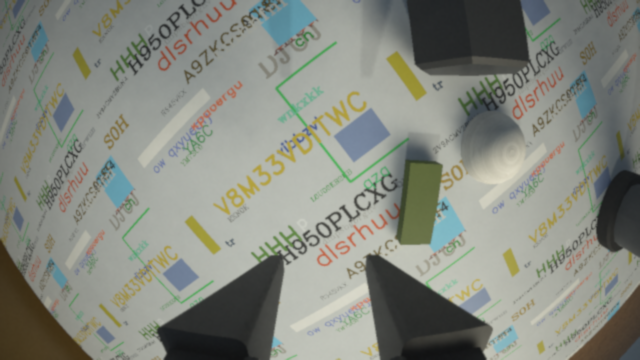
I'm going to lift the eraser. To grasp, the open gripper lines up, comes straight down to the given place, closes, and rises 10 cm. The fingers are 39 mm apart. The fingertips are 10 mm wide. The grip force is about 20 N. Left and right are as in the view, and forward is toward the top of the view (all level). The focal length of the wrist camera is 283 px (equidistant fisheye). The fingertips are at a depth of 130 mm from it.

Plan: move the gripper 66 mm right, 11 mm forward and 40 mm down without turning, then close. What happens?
The fingers miss it, and close on air.

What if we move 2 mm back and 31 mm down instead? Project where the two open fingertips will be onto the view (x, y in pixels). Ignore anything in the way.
(291, 239) and (358, 239)

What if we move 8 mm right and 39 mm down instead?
(305, 230) and (369, 230)

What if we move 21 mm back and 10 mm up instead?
(284, 310) and (364, 310)

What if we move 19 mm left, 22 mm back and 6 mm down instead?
(252, 290) and (324, 292)
